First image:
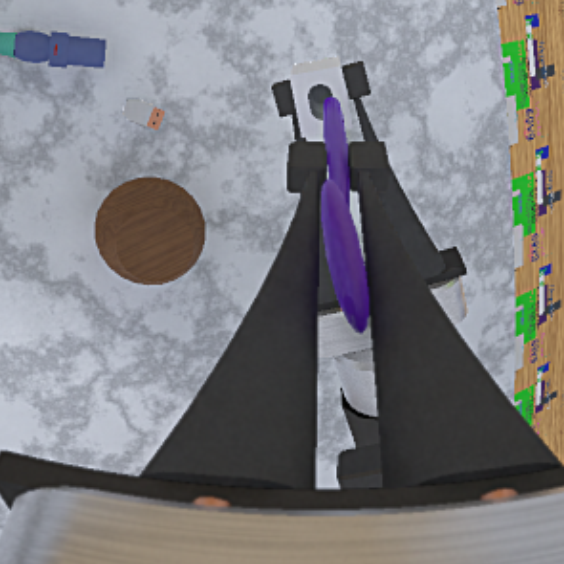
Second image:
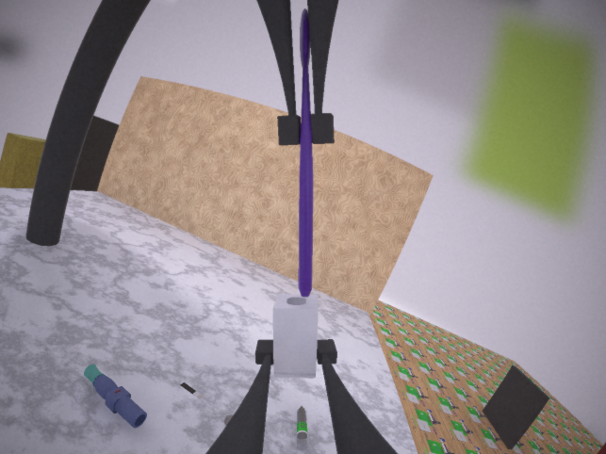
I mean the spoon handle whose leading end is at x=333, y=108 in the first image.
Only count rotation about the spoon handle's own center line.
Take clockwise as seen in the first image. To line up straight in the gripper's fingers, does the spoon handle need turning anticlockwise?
no
